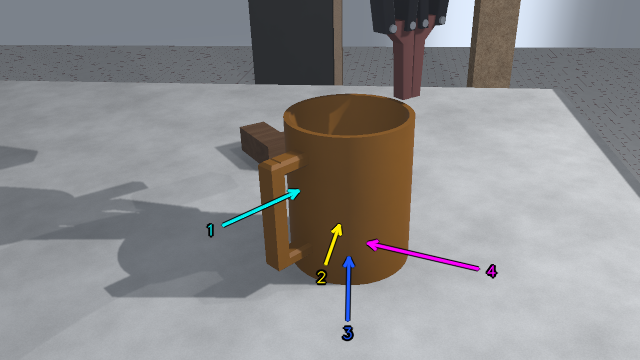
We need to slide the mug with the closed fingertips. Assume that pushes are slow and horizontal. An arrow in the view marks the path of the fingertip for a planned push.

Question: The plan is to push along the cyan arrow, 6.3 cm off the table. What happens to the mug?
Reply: It slides along with almost no turn.
